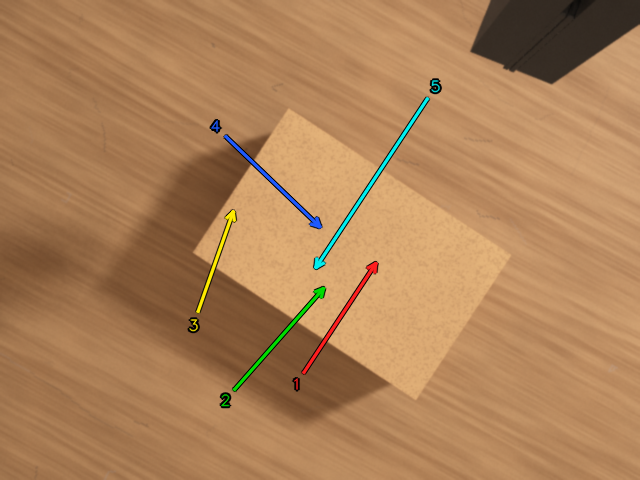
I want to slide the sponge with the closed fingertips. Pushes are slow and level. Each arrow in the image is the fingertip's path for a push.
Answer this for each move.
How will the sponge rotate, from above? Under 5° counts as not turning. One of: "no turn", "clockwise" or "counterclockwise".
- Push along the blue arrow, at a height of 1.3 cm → no turn
